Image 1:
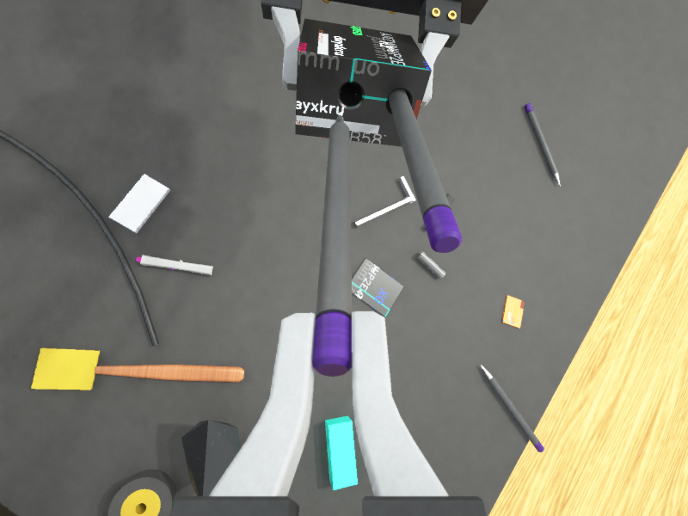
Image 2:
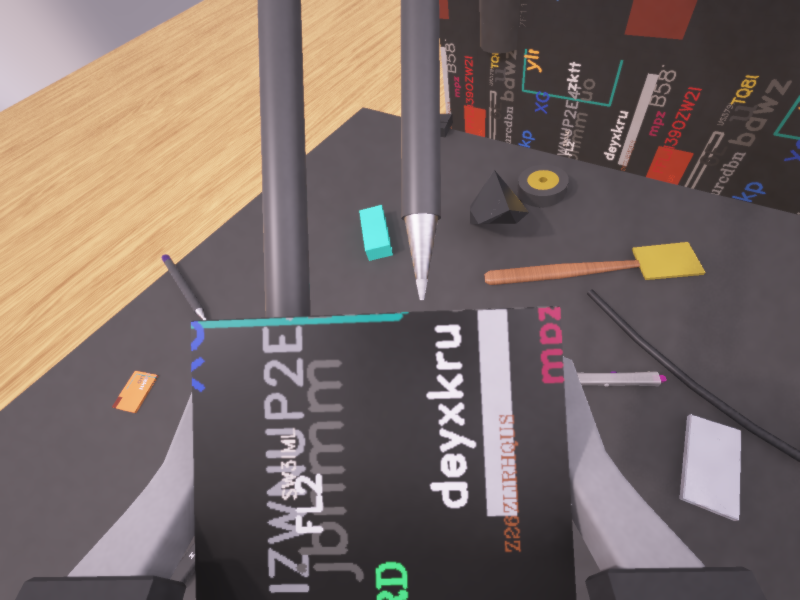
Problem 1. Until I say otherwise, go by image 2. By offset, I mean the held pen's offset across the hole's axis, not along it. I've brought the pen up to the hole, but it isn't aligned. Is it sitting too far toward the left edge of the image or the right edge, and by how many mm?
The right edge, 3.7 mm
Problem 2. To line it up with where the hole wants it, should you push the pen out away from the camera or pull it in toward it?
Pull in
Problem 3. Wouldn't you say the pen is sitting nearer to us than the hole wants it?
No
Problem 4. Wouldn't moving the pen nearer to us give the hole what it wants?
Yes
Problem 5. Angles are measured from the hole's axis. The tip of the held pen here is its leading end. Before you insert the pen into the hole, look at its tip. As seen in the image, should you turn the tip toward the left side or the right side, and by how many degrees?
The right side, 2 degrees
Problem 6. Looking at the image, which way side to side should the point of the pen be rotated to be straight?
Right
